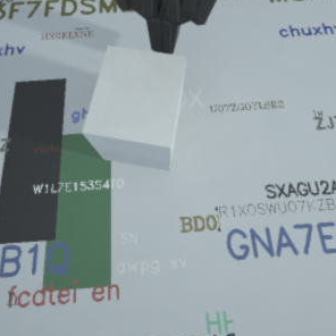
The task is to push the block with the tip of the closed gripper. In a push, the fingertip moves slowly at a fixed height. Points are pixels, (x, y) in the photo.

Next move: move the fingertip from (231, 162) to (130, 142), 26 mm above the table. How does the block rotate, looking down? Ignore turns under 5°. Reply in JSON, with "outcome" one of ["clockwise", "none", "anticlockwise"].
{"outcome": "clockwise"}
